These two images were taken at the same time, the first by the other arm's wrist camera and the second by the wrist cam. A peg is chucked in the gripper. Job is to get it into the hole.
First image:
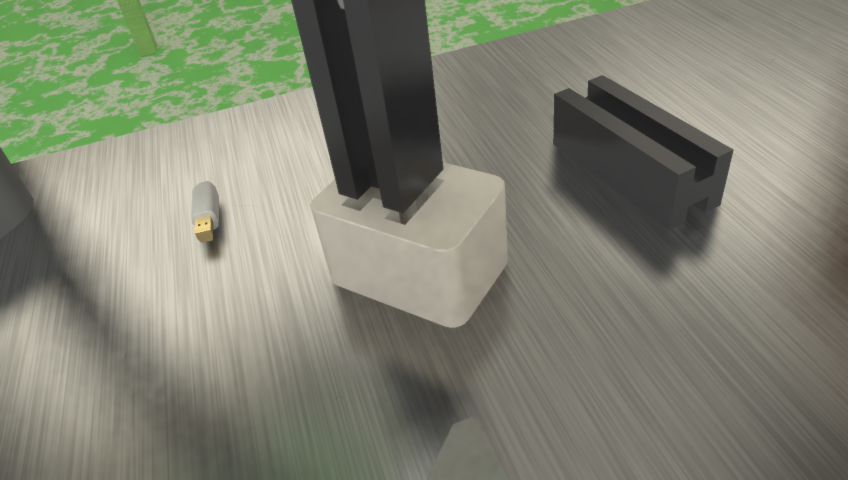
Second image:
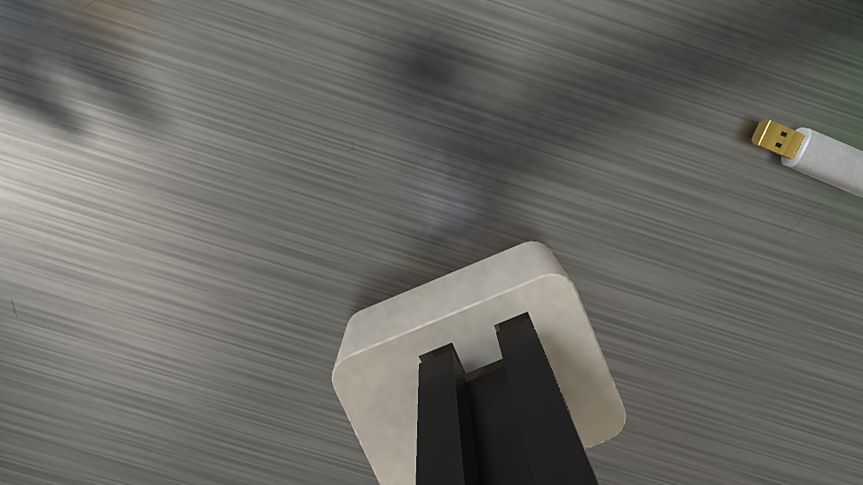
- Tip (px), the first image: (391, 181)
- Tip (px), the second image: (496, 393)
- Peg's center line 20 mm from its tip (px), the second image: (503, 423)
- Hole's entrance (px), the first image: (393, 192)
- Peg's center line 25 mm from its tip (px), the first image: (382, 130)
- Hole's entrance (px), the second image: (495, 385)
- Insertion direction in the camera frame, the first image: [0.11, 0.75, 0.66]
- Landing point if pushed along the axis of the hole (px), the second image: (495, 385)
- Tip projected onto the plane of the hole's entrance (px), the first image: (393, 192)
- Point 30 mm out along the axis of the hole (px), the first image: (382, 132)
